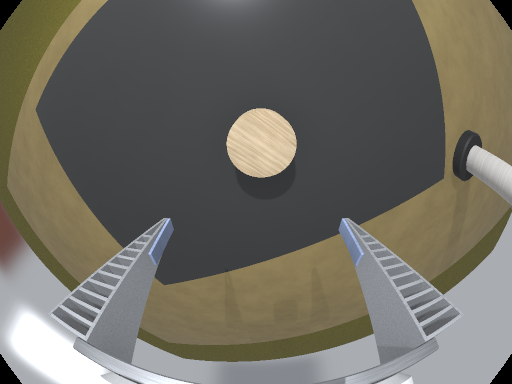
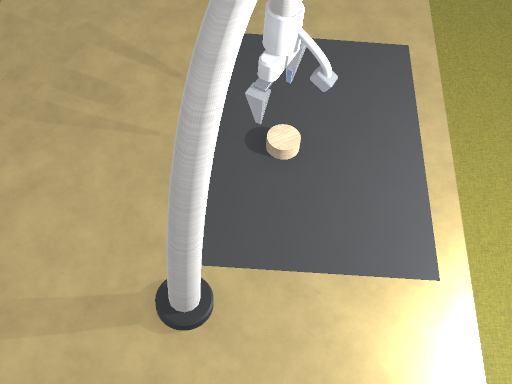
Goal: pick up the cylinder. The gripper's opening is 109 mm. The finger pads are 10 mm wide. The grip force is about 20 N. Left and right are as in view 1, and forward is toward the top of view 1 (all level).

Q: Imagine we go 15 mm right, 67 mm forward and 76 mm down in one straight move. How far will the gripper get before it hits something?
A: All the way
